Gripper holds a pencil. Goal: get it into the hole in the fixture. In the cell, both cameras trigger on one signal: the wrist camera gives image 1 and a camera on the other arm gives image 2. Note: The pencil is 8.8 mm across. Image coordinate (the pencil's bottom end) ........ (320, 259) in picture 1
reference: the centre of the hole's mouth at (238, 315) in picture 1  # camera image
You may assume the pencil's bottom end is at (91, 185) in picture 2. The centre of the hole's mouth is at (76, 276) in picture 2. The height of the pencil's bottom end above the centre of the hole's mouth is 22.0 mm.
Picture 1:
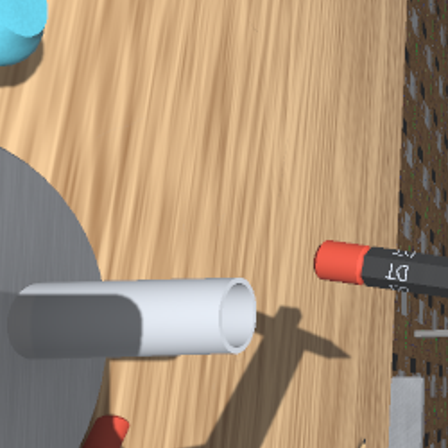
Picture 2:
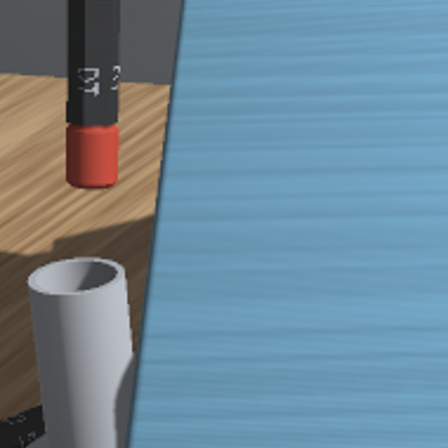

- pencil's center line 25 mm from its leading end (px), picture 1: (432, 275)
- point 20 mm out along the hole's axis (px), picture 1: (326, 312)
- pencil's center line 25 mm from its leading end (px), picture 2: (93, 38)
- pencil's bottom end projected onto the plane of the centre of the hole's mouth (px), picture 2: (103, 304)
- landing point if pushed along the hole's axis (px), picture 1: (218, 261)
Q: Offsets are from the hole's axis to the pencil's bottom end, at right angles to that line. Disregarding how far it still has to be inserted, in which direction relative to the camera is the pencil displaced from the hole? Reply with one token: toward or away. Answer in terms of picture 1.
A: toward
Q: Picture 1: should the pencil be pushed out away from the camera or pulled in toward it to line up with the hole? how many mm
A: pushed out away from the camera, 9.1 mm
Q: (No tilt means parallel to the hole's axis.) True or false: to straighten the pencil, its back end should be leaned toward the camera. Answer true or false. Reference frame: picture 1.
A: false
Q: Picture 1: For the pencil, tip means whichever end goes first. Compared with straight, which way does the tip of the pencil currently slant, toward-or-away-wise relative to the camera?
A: Away from the camera
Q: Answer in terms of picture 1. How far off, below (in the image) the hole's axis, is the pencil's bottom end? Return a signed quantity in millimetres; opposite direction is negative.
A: -12.1
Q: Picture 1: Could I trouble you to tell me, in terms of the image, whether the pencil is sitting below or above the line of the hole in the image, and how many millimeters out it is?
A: Above, 12.1 mm
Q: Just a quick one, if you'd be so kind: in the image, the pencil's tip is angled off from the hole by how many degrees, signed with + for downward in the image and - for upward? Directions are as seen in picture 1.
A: -9.7°
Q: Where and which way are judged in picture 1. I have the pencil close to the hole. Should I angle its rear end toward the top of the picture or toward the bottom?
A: Top
